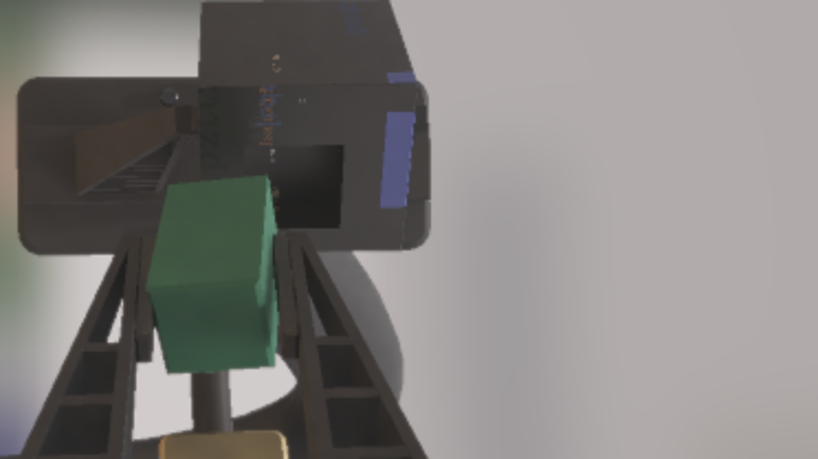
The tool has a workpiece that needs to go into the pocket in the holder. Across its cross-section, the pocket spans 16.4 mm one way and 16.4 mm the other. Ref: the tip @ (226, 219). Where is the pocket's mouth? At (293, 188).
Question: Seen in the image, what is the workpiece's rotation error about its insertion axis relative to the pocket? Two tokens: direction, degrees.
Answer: anticlockwise 8
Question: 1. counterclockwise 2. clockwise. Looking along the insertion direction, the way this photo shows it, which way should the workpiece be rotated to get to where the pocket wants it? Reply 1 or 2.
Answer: 2
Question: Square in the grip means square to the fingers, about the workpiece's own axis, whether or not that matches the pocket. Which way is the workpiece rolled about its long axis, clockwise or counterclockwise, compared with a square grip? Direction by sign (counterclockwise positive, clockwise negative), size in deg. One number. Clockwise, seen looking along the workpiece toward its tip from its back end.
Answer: 8
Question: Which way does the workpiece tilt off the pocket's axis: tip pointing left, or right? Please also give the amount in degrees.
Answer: Right, 4°
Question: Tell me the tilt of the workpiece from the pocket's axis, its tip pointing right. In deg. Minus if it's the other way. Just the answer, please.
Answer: 4
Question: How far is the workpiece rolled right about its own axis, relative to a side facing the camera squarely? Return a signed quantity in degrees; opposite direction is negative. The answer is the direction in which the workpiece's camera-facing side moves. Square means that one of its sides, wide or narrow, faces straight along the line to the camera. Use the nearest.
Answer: -15
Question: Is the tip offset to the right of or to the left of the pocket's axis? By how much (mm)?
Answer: Left, 11.2 mm
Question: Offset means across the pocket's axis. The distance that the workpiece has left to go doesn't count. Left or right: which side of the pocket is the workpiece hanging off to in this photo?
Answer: left
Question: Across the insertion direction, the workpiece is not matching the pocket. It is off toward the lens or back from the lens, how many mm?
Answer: Toward the lens, 1.7 mm.
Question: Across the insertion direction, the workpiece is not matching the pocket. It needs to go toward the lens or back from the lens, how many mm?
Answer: Back from the lens, 1.7 mm.
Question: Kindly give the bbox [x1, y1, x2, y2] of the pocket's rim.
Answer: [244, 144, 344, 229]
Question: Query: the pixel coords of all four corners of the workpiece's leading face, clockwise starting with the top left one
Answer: (174, 186), (263, 177), (275, 251), (190, 259)
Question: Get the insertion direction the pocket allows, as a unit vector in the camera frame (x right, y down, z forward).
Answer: [0.01, -0.56, 0.83]
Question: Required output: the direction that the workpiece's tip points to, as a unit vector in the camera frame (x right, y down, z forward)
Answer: [0.08, -0.56, 0.83]
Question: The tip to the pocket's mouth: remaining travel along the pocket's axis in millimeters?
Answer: 11.0 mm
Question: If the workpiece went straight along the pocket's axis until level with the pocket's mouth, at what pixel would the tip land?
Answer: (225, 183)
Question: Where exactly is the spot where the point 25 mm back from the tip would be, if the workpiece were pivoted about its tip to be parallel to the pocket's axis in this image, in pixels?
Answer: (226, 317)
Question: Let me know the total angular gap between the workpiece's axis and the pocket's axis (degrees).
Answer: 4°
